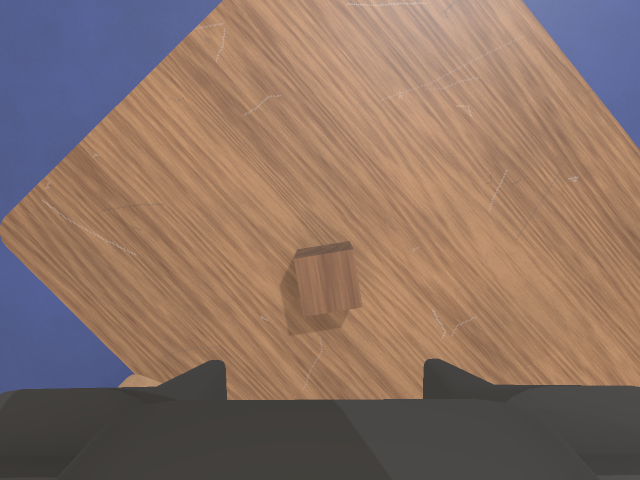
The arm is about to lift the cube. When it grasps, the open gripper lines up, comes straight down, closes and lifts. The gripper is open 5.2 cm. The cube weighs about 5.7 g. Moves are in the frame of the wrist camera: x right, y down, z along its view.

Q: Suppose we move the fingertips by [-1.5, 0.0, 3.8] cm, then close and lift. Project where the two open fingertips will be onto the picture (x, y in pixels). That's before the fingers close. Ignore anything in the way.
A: [207, 349] and [353, 348]

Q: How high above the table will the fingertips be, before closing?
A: 2.4 cm

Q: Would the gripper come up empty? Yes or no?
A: Yes

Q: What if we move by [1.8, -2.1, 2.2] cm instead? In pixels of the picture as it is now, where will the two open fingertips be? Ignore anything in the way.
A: [299, 295] and [464, 294]
